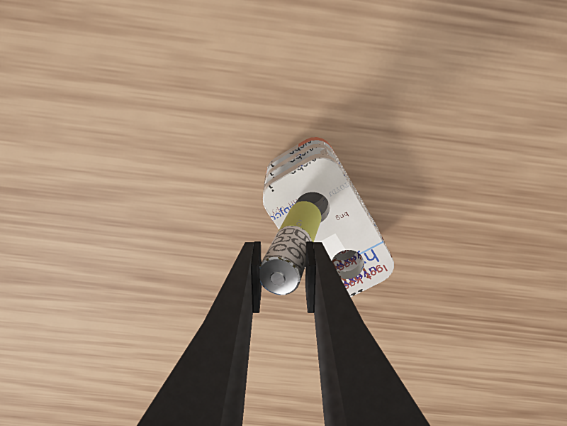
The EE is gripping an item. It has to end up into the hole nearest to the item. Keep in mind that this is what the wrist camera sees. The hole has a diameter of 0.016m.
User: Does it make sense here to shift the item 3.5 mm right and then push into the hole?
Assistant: Not yet. Tilt the item's rear end 12.6° right, pivoting on its tip. Then make that move, and guide it straight in.
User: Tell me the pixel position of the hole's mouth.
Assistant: x=312, y=208
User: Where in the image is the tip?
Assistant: x=305, y=216
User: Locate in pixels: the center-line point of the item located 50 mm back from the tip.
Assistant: x=278, y=276
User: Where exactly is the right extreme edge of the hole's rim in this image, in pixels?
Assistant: x=329, y=206
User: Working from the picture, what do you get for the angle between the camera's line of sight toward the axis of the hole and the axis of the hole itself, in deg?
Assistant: 22.7°
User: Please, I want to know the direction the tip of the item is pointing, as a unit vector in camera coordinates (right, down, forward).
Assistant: [0.22, -0.38, 0.90]
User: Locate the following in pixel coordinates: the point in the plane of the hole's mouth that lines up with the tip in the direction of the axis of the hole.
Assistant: x=304, y=208
